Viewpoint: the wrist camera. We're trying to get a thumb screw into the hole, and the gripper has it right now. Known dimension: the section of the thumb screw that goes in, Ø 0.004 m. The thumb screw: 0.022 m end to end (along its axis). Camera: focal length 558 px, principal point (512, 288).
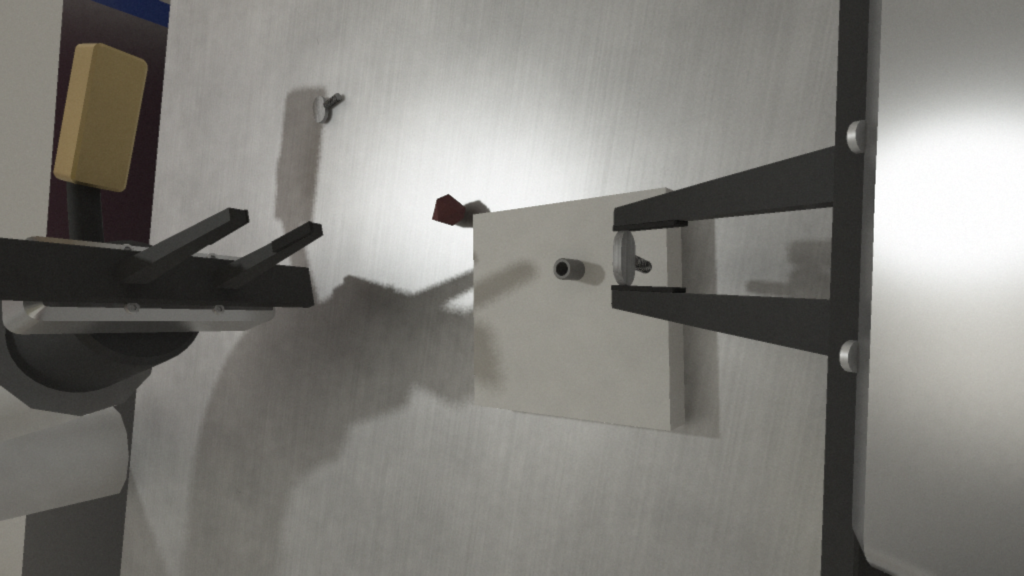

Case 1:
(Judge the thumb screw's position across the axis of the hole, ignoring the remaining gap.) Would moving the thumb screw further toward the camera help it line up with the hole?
No
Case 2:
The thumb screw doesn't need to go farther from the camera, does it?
Yes, it does.
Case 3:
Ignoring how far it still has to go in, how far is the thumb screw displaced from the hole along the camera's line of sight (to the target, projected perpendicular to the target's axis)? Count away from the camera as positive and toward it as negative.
-31.3 mm
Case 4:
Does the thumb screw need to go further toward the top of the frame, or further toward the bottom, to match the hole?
Further toward the bottom
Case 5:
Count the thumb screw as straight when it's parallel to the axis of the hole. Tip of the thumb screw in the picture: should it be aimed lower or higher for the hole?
higher
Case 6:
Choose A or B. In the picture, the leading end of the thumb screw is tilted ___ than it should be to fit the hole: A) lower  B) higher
A
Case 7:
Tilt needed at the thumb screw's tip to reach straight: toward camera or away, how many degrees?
Toward, 3°
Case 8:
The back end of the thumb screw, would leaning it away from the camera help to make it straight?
Yes
